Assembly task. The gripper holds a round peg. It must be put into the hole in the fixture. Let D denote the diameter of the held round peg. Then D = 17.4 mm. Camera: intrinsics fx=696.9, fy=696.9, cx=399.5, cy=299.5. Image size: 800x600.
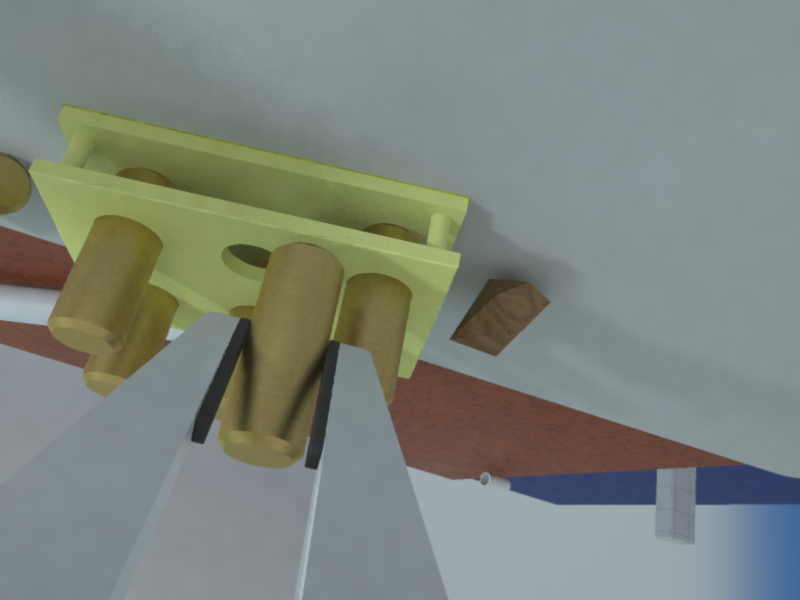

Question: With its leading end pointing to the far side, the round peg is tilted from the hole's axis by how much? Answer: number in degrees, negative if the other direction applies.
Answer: 2

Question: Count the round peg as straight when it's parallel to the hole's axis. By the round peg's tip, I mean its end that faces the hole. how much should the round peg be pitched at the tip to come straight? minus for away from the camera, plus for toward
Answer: +2°

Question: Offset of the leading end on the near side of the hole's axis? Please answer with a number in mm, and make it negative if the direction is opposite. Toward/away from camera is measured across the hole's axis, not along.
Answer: 20

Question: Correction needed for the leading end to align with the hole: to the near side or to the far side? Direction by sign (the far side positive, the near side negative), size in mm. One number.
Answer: 20

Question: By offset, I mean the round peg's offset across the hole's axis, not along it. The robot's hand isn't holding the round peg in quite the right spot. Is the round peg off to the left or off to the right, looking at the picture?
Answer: It's off to the right.

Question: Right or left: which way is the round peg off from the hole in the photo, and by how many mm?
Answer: Right, 12 mm

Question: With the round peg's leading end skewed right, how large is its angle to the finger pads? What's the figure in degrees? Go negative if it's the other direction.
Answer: -1

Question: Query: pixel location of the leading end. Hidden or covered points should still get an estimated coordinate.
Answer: (308, 260)

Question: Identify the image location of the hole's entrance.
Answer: (254, 263)

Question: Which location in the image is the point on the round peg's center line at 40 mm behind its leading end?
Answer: (267, 421)

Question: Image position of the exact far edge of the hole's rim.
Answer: (251, 279)

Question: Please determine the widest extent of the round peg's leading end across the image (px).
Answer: 61 px

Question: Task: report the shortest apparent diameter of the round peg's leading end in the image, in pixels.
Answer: 32 px

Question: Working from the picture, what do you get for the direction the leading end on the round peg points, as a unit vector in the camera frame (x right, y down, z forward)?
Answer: [0.14, -0.84, 0.52]

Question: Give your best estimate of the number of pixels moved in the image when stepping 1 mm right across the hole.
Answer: 4.0

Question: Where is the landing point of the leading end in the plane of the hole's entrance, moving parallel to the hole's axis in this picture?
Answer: (314, 237)
